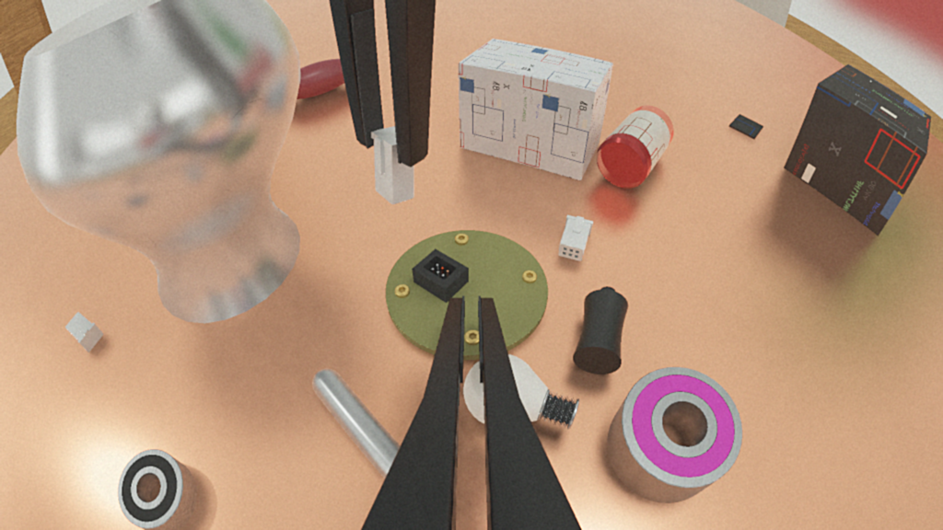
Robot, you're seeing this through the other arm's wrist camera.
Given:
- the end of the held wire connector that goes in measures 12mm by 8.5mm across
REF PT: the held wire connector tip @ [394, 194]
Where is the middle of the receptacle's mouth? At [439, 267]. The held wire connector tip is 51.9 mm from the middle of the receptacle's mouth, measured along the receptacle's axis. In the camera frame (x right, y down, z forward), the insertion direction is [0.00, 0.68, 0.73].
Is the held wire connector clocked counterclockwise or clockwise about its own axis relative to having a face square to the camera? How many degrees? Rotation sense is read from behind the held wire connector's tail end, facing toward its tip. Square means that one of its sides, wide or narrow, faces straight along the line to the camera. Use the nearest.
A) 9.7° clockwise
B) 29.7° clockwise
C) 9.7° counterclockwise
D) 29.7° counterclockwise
D
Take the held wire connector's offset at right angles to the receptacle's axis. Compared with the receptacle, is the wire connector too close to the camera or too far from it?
Too close
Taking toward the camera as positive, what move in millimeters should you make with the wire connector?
-12.5 mm
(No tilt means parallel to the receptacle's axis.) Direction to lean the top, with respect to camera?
Toward the camera.
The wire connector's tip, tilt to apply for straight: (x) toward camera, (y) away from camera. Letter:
y
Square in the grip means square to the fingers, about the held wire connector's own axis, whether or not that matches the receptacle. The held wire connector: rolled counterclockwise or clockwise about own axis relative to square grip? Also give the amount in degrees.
13.9° clockwise
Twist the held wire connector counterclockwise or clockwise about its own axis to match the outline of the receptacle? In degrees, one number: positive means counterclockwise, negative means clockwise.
13.7
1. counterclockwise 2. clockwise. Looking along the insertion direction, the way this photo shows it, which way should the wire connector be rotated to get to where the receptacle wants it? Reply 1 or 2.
1
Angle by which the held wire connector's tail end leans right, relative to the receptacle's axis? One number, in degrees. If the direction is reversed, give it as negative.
5.8
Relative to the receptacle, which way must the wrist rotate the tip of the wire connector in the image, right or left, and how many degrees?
Right, 5.8 degrees
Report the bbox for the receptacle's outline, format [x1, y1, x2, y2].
[422, 255, 457, 280]
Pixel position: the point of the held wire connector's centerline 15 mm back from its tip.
[393, 153]
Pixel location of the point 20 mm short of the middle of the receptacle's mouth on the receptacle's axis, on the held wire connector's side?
[437, 233]
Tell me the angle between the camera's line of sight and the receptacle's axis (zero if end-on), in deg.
42.8
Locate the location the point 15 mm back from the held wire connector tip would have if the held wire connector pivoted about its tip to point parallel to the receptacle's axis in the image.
[389, 157]
